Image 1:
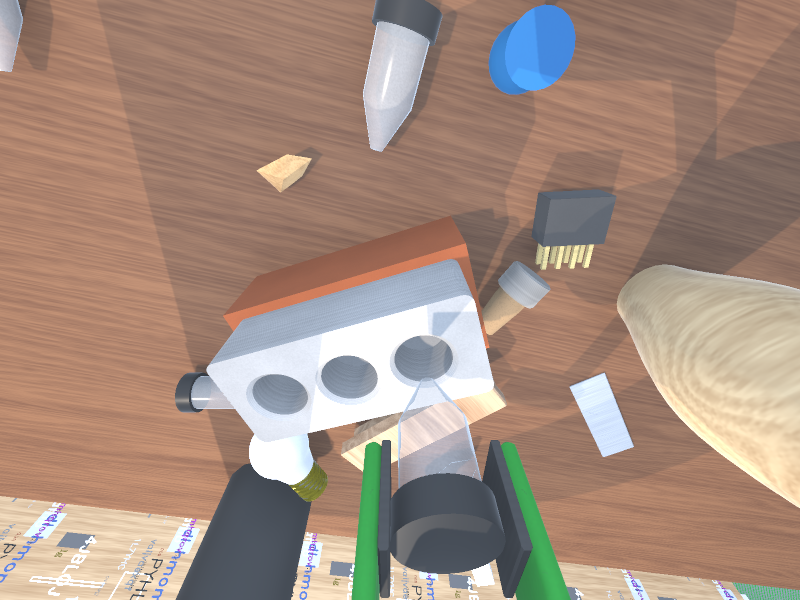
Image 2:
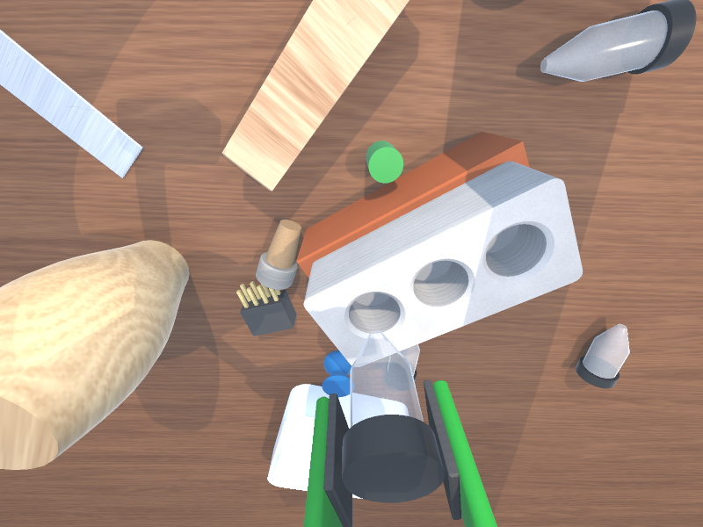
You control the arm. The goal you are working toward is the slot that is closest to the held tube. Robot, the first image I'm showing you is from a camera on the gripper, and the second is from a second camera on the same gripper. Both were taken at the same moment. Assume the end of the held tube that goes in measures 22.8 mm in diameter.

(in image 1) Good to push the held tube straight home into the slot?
Yes. It's lined up and straight, so guide it straight in.
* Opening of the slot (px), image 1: (423, 362)
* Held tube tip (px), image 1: (427, 383)
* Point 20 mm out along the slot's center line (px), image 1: (428, 398)
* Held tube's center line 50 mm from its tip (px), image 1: (444, 522)
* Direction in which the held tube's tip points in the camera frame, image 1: [0.00, -0.49, 0.87]
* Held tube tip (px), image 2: (376, 334)
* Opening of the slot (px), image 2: (374, 316)
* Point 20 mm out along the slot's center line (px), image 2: (378, 348)
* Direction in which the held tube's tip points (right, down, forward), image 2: [0.00, -0.50, 0.87]
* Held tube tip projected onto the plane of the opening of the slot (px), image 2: (374, 316)
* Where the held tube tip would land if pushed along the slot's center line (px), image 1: (424, 362)
